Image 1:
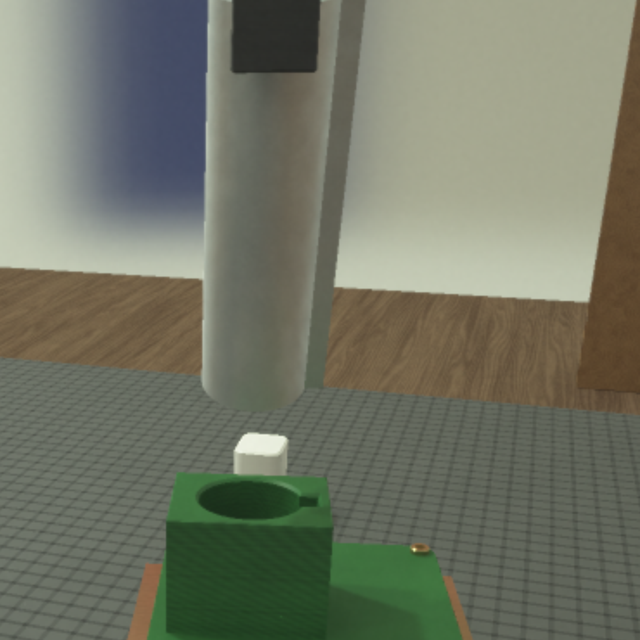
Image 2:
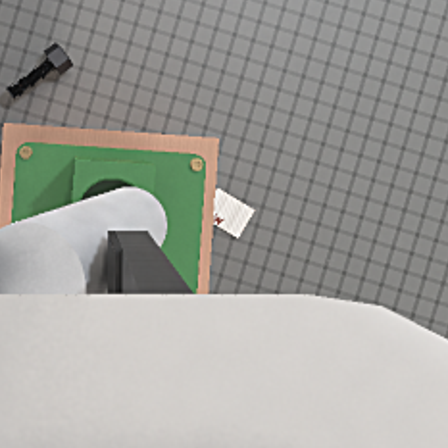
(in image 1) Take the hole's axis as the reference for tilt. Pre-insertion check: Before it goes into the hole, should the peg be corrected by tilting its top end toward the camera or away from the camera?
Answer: Its top end should be tilted 18.5° away from the camera.

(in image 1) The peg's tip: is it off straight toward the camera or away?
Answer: Away, by 18.5°.

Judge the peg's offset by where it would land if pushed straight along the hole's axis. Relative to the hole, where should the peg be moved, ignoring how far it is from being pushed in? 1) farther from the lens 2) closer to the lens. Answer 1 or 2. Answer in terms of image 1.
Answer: 2

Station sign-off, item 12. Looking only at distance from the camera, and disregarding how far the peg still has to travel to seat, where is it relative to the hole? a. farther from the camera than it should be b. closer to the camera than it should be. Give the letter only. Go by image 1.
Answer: a

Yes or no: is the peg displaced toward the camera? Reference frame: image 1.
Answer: No

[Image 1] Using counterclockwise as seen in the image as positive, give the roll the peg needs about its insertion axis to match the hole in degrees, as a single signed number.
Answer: -4.1
